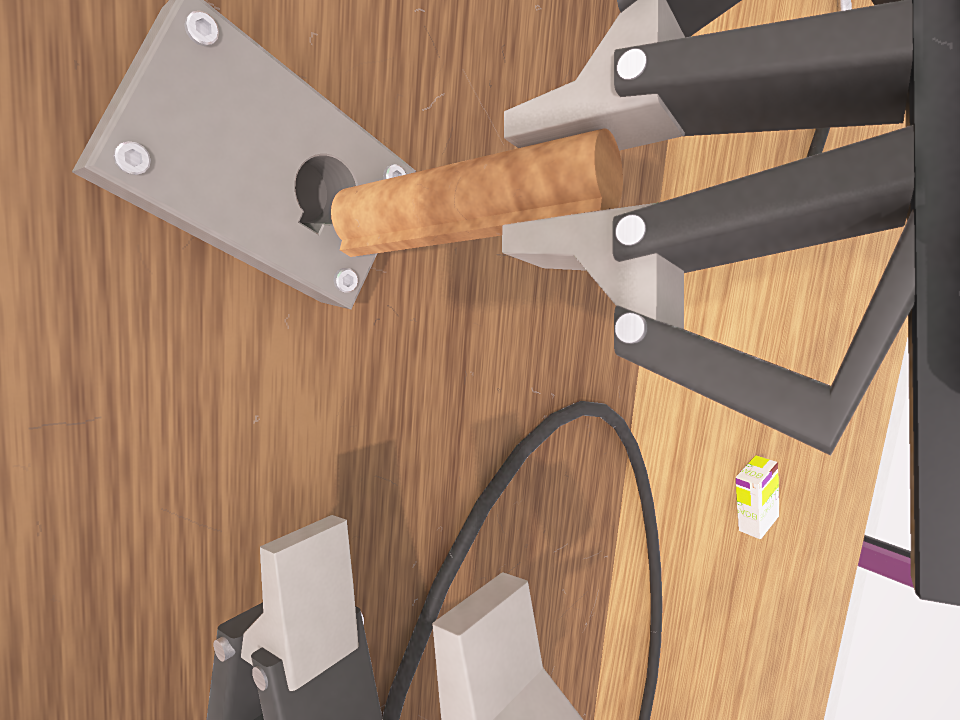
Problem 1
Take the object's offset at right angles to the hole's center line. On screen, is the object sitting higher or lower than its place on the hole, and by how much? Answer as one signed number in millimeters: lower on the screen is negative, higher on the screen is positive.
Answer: -6.5 mm
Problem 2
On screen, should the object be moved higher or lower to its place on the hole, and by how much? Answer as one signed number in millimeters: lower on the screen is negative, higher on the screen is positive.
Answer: +6.5 mm
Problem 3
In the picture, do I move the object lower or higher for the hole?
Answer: Move it higher in the picture.
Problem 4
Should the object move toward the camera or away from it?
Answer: toward
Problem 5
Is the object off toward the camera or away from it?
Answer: away
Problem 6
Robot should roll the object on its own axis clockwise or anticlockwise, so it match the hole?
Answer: clockwise
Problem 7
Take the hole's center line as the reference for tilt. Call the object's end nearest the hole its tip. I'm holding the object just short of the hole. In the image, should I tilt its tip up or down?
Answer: Up
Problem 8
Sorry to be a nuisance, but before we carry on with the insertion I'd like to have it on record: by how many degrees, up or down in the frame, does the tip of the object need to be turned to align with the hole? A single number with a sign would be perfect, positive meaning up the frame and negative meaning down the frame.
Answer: +7°
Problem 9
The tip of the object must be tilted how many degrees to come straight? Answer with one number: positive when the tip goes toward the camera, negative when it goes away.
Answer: -18°
